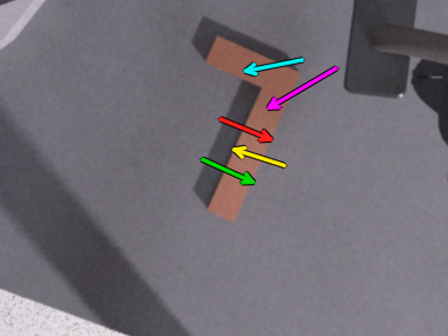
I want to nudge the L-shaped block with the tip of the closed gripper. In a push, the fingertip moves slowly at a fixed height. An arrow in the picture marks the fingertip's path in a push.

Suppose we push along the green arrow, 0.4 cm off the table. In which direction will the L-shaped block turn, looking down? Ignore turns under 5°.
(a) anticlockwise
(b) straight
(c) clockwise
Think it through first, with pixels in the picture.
The push goes from [202, 159] to [252, 182].
In the picture, it goes mostly right.
The center of mass is at [250, 119].
The push's line passes below the center of mass.
Pushing right, below the center of mass, turns it counterclockwise.
Answer: a
